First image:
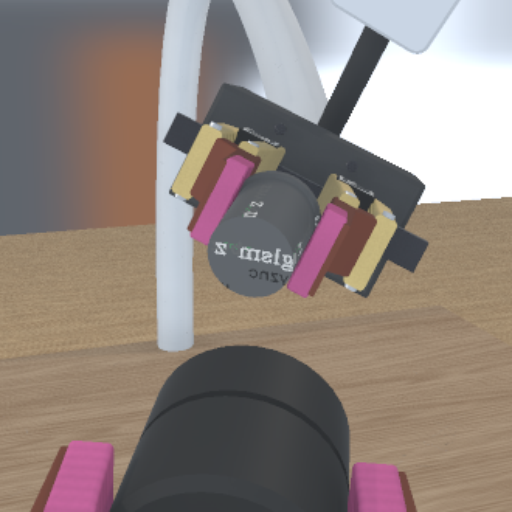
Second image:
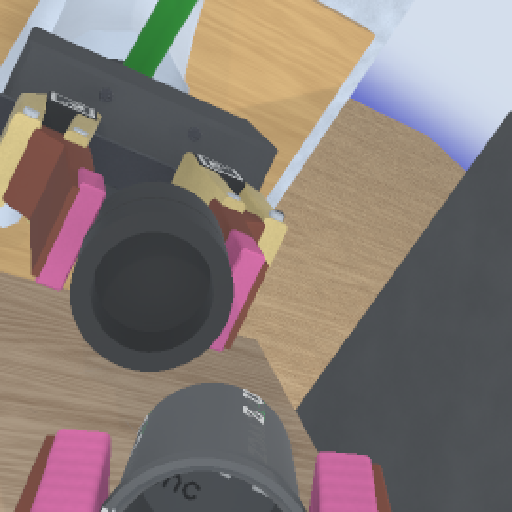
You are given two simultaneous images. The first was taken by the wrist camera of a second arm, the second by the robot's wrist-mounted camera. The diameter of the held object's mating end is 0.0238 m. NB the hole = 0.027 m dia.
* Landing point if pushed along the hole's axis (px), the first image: [197, 419]
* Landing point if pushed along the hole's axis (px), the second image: [194, 305]
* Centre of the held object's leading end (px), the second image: [212, 462]
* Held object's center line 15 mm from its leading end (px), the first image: [263, 234]
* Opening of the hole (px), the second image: [152, 292]

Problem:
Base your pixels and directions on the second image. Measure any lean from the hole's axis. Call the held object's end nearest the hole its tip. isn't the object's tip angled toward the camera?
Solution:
no

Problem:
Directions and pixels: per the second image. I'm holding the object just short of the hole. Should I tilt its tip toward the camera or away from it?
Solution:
Toward the camera.
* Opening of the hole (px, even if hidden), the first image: [250, 432]
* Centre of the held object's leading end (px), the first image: [249, 257]
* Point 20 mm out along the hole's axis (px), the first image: [263, 368]

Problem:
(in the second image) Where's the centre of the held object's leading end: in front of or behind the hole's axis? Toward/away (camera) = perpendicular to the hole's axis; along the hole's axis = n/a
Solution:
Behind

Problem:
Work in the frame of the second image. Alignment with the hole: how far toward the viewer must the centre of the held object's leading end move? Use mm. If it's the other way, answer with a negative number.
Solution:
+3.5
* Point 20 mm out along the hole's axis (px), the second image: [151, 326]
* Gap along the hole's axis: 67.4 mm

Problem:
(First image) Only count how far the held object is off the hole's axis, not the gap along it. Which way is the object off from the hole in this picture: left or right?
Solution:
left

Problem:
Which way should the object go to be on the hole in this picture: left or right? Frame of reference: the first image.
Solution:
right
